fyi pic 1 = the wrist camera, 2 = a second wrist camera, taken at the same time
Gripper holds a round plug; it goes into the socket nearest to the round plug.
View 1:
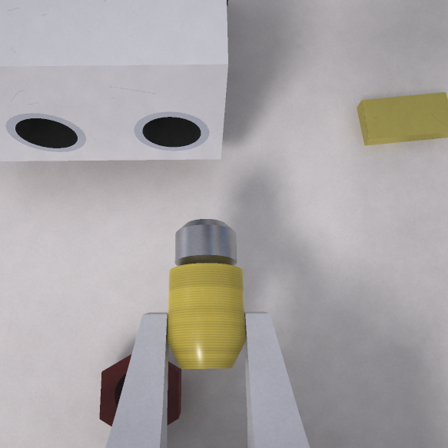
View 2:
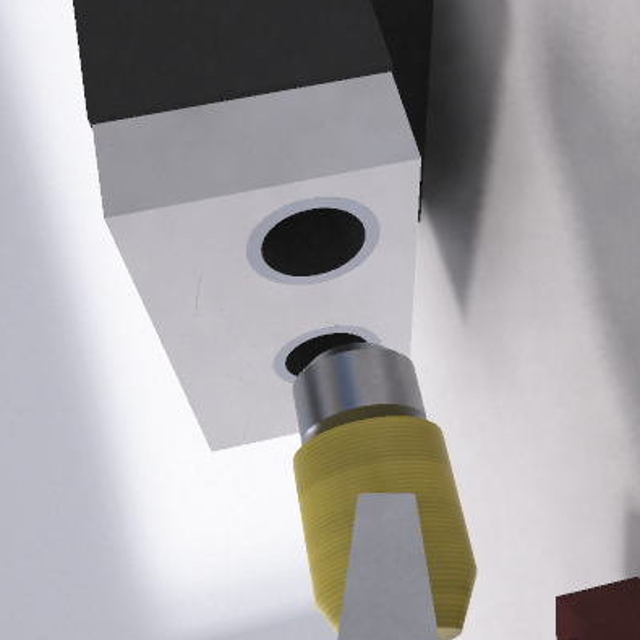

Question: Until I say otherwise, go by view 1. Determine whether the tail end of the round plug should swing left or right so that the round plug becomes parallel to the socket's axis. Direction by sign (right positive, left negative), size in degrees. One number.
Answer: 0
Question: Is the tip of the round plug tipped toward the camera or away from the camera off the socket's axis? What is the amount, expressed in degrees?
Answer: 3° away
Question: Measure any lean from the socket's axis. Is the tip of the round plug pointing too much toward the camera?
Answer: No
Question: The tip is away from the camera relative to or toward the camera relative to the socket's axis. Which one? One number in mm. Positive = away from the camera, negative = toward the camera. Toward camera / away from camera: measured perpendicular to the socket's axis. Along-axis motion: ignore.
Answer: -0.5
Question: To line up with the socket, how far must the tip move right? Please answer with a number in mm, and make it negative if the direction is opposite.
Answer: -10.3
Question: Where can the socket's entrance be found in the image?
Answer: (171, 133)
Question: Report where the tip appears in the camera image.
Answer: (205, 226)
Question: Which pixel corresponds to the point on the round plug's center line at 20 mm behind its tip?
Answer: (206, 292)
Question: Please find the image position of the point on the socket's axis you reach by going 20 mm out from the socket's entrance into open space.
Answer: (171, 192)
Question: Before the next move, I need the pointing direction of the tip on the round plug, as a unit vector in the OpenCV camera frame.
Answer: [-0.01, -0.96, 0.26]
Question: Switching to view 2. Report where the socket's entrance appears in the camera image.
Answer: (313, 243)
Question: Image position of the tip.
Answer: (350, 365)
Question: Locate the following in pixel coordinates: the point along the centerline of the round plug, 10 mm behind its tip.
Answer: (363, 426)
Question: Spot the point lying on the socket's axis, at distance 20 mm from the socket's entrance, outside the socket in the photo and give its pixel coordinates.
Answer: (338, 340)
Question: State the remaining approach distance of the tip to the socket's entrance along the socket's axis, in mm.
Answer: 30.7 mm
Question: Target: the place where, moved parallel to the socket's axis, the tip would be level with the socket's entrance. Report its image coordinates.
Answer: (308, 204)
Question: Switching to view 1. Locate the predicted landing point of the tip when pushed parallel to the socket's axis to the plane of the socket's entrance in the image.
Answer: (204, 132)
